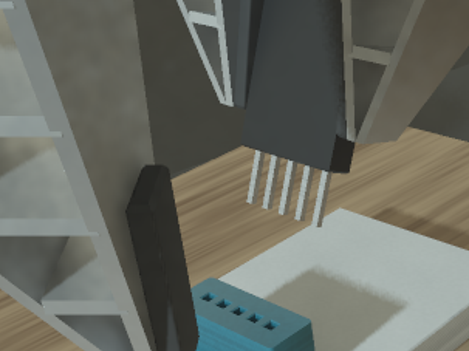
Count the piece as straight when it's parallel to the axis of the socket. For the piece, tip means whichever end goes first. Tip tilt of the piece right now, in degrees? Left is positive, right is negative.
+18.9°
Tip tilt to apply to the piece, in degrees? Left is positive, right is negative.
-18.9°
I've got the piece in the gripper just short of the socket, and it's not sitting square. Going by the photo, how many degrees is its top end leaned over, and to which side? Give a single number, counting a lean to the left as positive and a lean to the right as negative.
-18.9°
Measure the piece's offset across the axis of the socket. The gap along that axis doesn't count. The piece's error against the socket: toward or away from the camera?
Away
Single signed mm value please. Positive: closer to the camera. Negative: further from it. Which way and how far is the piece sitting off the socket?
-5.5
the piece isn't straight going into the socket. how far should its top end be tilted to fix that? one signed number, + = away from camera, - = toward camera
-16.7°
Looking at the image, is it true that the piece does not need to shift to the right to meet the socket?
Yes
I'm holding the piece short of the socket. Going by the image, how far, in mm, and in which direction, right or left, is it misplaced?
9.0 mm, right
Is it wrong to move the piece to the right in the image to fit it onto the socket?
Yes
